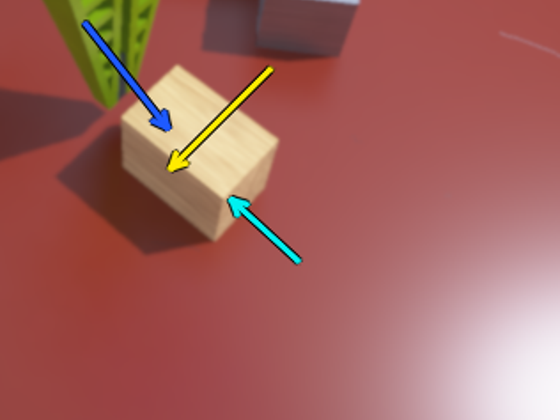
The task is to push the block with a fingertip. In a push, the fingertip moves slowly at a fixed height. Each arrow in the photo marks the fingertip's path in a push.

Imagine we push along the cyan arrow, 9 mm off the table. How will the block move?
It slides along with almost no turn.
